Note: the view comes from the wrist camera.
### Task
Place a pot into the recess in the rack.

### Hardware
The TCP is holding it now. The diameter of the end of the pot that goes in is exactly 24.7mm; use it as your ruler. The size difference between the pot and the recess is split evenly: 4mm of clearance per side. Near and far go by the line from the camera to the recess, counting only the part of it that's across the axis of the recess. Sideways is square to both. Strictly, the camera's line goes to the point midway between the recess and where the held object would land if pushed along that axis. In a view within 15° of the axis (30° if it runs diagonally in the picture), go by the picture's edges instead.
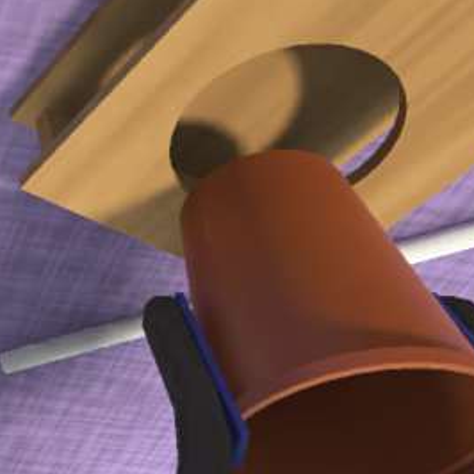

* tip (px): (261, 209)
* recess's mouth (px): (285, 136)
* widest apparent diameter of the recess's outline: 245 px
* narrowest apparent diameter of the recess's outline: 159 px
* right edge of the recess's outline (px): (404, 91)
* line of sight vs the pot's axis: 50°
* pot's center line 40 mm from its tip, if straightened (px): (361, 450)
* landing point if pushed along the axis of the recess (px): (260, 206)

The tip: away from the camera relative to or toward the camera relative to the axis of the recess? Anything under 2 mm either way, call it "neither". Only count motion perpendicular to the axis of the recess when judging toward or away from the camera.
away

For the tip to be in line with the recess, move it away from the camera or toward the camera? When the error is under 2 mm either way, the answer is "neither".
toward
